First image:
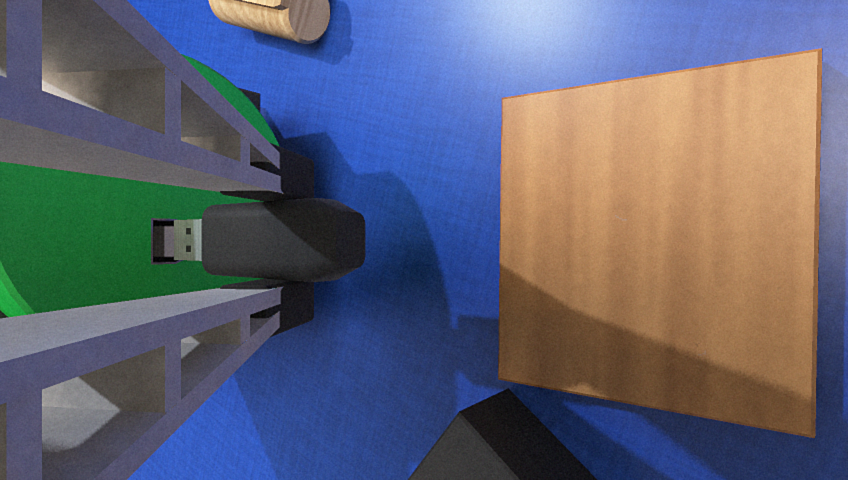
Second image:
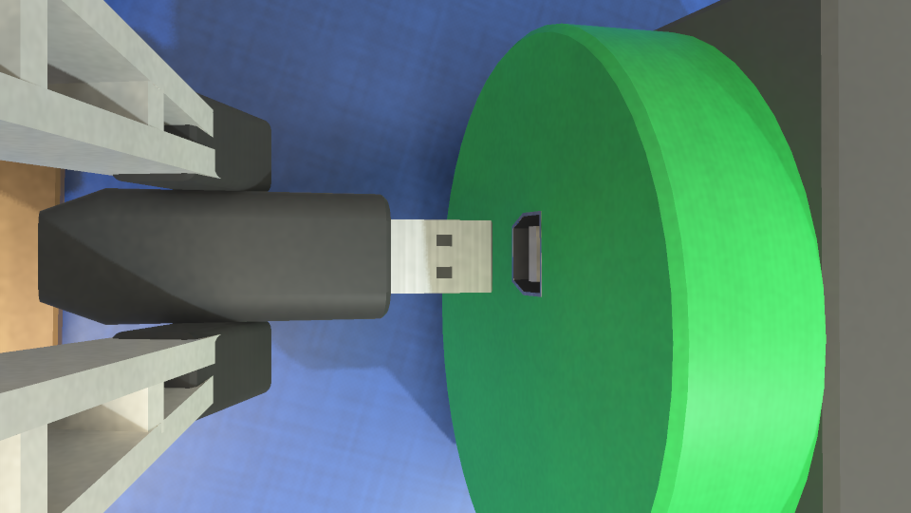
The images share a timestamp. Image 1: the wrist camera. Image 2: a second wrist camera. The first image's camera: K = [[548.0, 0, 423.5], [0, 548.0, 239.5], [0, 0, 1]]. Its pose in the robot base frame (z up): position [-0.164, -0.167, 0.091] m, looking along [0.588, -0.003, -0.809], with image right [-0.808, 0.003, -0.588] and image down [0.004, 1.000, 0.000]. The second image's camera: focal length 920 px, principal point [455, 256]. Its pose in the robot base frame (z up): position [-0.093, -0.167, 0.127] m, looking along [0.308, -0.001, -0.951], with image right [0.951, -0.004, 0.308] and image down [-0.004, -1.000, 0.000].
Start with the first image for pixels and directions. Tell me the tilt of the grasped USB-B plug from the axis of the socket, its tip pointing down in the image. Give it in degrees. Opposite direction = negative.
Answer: 0
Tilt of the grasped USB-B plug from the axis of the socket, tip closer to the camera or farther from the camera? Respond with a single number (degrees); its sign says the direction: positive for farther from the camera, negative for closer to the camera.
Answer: +1
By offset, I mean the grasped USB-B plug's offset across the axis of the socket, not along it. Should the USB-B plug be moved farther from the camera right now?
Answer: No
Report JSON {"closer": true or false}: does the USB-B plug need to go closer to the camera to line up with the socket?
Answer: {"closer": true}
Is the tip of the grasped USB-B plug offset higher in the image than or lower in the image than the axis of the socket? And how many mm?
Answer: 0 mm
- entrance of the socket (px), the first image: [171, 241]
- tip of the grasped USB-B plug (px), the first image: [189, 240]
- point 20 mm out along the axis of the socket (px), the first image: [227, 241]
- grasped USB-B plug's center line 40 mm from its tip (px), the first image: [322, 240]
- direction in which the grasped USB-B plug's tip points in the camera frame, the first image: [-0.80, 0.00, 0.60]
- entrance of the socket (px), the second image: [526, 253]
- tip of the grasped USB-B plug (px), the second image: [481, 256]
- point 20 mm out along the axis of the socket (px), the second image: [356, 254]
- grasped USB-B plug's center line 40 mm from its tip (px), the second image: [111, 256]
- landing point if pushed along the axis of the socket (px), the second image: [522, 256]
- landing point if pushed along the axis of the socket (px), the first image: [176, 240]
